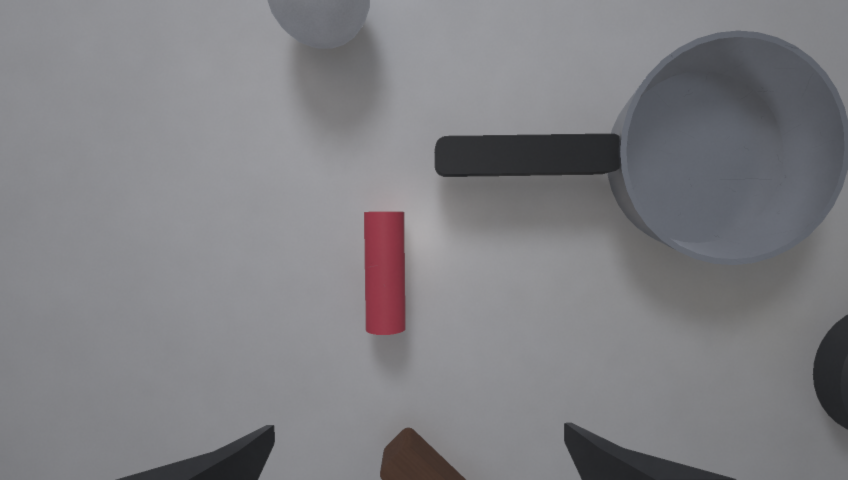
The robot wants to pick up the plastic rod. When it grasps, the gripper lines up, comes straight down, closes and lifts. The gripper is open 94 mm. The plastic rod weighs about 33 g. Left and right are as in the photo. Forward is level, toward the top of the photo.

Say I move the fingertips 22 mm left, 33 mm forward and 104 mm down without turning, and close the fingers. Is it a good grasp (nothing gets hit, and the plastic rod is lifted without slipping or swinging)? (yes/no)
no
